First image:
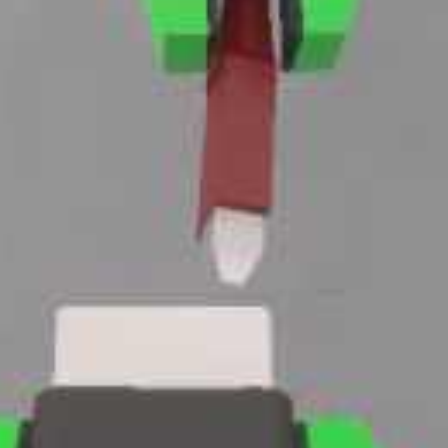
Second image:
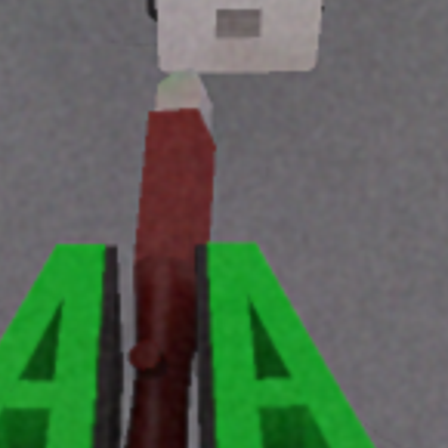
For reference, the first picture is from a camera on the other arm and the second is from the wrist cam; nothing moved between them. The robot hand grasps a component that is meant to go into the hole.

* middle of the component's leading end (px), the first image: (229, 288)
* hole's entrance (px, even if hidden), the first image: (165, 354)
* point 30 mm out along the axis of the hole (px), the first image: (168, 84)
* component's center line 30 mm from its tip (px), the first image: (244, 38)
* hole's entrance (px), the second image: (238, 23)
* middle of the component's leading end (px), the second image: (187, 74)
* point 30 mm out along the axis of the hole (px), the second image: (248, 265)
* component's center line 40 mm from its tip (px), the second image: (158, 432)
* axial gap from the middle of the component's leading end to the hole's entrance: 7 mm
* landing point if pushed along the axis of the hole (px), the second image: (186, 24)
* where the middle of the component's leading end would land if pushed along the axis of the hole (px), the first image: (230, 355)
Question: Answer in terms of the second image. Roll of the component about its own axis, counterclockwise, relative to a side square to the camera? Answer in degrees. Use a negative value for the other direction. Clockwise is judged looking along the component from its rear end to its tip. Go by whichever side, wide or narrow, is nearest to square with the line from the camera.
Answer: 17.3
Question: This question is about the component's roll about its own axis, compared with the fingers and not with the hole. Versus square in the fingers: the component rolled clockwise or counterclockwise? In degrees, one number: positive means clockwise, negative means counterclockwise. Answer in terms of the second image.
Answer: -14.5
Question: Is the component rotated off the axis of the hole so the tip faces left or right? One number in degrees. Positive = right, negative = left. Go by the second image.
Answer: 3.9
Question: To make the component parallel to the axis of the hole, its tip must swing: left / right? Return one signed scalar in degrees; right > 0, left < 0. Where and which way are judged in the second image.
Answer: -3.9
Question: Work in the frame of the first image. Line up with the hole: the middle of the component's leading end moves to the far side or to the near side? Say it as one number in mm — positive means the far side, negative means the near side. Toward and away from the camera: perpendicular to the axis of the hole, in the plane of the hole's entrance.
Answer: 0
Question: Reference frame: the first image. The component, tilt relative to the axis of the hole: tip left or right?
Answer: left
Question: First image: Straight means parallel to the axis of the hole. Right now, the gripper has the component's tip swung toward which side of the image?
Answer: Left
